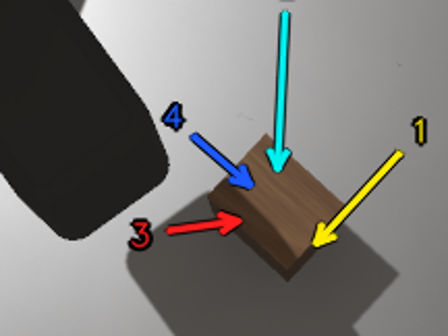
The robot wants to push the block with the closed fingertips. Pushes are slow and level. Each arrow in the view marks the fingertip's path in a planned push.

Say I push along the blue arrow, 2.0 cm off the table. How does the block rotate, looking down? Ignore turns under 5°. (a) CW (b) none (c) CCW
b
